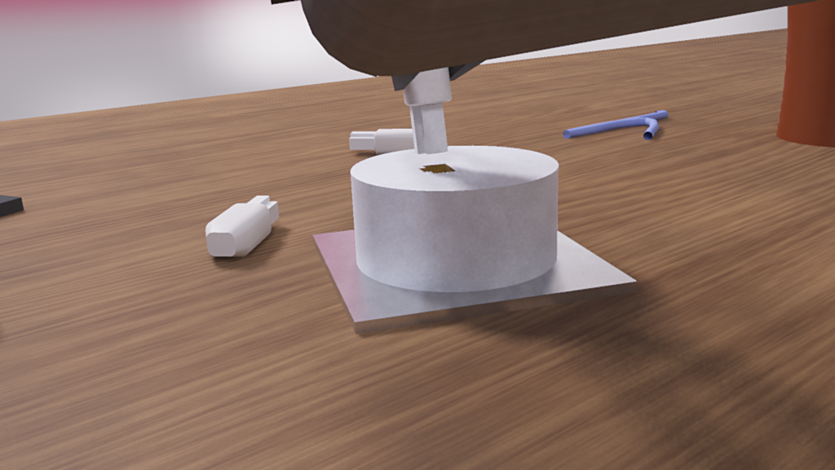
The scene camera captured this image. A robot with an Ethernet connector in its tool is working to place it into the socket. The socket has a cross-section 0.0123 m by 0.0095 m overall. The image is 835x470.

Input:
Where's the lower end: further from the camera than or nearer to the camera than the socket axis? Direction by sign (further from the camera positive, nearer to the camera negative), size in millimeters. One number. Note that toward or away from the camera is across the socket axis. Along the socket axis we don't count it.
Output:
0.7

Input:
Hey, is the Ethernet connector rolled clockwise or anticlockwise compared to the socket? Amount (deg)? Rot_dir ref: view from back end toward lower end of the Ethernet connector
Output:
clockwise, 5 degrees

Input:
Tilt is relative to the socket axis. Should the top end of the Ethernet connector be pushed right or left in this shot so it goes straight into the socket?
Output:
Right.

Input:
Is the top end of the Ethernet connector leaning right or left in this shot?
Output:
Left.

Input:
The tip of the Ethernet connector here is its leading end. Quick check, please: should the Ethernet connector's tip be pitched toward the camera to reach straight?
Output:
No

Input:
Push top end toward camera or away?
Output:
toward
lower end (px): (433, 151)
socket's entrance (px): (439, 168)
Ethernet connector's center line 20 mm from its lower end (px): (426, 86)
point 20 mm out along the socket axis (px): (437, 104)
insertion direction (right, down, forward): [0.04, 0.95, 0.30]
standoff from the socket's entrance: 5.4 mm
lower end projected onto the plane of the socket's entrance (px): (434, 168)
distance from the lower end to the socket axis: 1.8 mm
